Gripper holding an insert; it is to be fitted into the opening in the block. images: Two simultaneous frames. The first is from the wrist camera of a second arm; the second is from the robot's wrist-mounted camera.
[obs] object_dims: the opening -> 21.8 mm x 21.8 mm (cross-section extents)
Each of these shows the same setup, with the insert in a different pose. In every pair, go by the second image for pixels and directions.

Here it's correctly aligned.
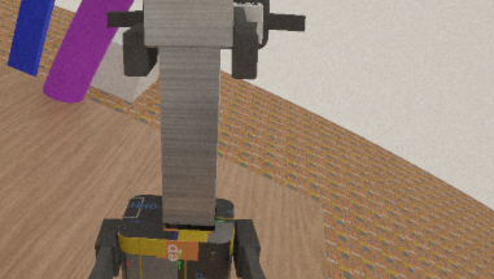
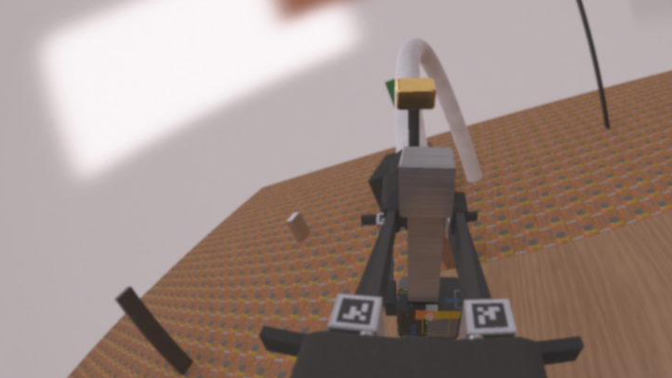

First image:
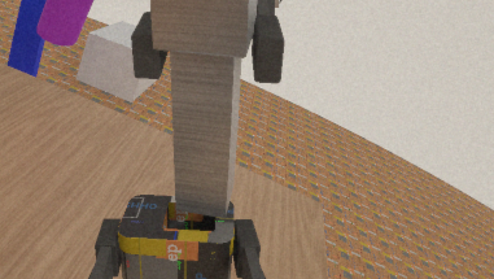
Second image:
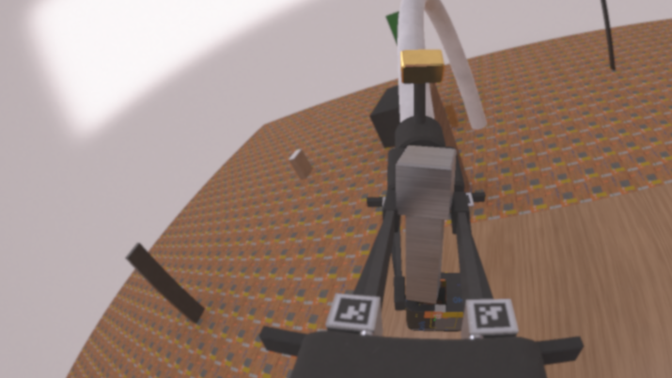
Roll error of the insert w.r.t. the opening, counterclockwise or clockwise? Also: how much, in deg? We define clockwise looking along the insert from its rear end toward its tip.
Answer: clockwise, 9°

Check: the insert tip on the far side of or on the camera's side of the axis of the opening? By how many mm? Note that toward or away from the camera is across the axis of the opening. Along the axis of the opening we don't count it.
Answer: camera's side, 4 mm

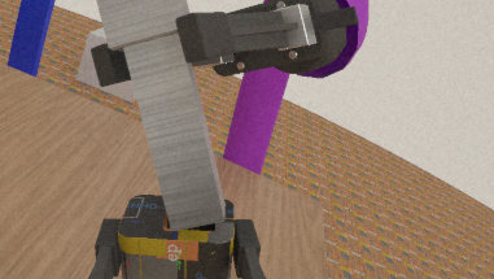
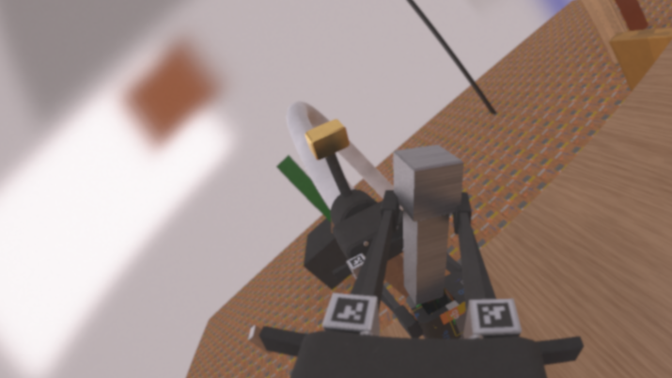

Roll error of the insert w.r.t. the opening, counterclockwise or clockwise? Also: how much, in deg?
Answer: counterclockwise, 1°

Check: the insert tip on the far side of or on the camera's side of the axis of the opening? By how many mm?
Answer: far side, 8 mm

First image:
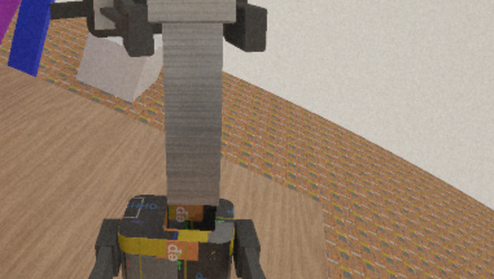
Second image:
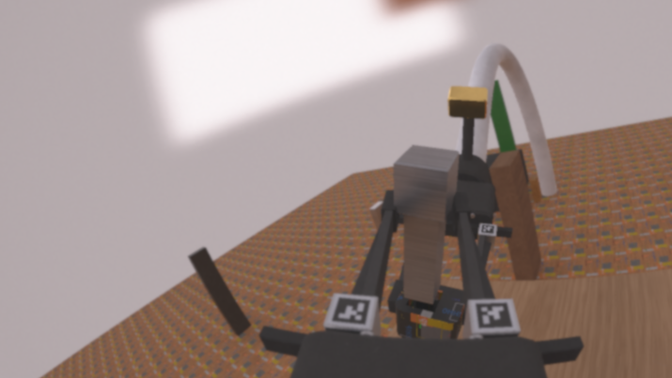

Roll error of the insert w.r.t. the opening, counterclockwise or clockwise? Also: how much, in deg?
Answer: counterclockwise, 2°

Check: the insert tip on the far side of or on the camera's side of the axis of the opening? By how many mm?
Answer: camera's side, 2 mm

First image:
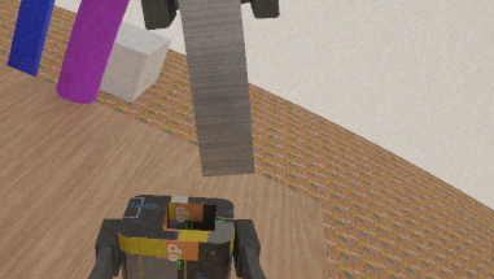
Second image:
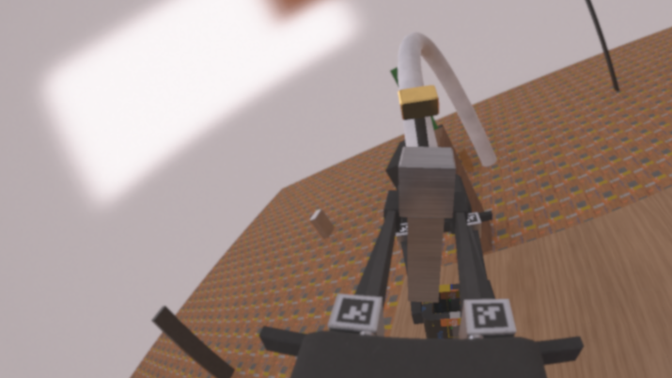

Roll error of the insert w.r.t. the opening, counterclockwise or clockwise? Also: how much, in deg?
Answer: 0°

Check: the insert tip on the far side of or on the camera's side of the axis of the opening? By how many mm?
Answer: camera's side, 6 mm

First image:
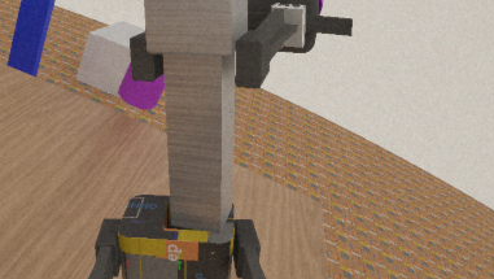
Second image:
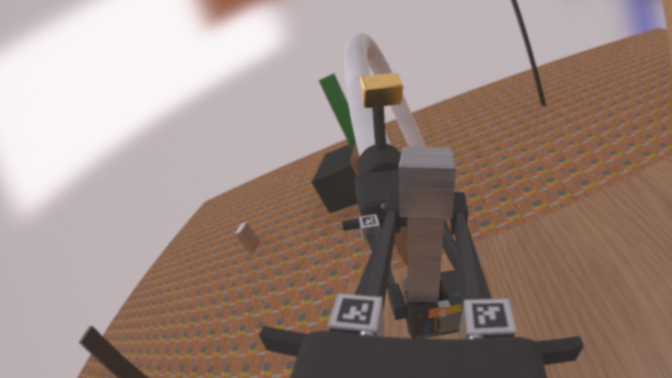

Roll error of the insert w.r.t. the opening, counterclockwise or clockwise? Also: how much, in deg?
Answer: clockwise, 13°

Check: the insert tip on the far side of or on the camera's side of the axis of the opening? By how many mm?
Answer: camera's side, 1 mm
